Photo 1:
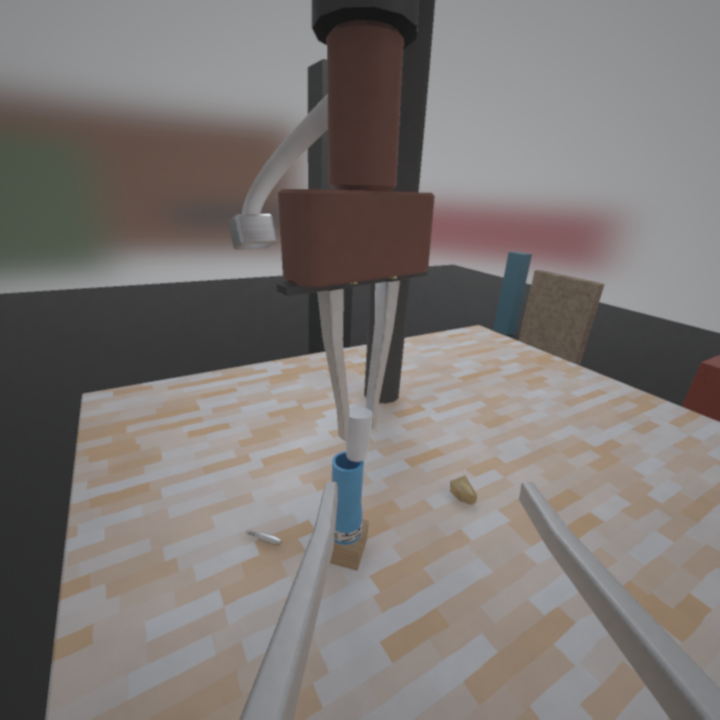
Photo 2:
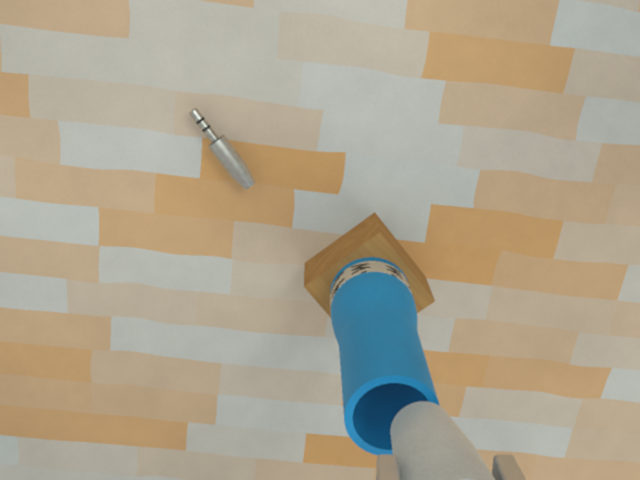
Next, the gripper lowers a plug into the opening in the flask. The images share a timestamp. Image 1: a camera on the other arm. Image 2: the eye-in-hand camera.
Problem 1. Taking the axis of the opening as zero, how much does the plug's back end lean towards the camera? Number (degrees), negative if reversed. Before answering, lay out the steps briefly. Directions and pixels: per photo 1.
Tip at x=356, y=456
30 mm back along its center line: x=358, y=422
If it were straight, that would be at x=358, y=425
The difference has a component of 2.6 px away from the camera
At about 0.7 px/mm, that's 2.6 / 0.7 = 3.7 mm
Its back end leans asin(3.7 / 30) = 7° that way, so its tip points towards the camera
Answer: -7
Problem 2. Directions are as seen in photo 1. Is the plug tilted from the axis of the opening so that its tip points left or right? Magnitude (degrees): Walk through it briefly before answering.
Tip at x=356, y=456
30 mm back along its center line: x=358, y=422
If it were straight, that would be at x=358, y=425
The difference has a component of 0.5 px left
At about 1.26 px/mm, that's 0.5 / 1.26 = 0.4 mm
Its back end leans asin(0.4 / 30) = 1° that way, so its tip points right
Answer: right, 1°
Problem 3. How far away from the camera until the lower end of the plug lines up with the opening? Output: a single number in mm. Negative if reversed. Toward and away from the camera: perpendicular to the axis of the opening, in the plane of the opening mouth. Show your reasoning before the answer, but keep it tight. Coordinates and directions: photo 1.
Photo 1: tip at x=356, y=456, opening at x=348, y=461
Photo 2: tip at x=421, y=429, opening at x=392, y=417
Let g be the gap along the axis, d the offset away from photo 1's camera, and s the offset to the right in photo 1
s ≈ 6.9 mm
In photo 1 it looks 4.2 mm out along the axis: 0.78 g + 0.62 d - 0.01 s = 4.2
In photo 2 it looks 4.3 mm out along the axis: 0.59 g - 0.53 d + 0.61 s = 4.3
Solving: g = 3.0 mm, d = 3.1 mm
Answer: -3.1
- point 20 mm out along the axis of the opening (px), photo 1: x=349, y=440
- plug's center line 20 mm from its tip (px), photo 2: x=439, y=473
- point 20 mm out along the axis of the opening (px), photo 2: x=401, y=466
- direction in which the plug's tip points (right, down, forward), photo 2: [-0.08, -0.25, 0.96]
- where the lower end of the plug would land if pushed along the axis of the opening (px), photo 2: x=419, y=422
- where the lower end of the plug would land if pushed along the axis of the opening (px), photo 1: x=356, y=458
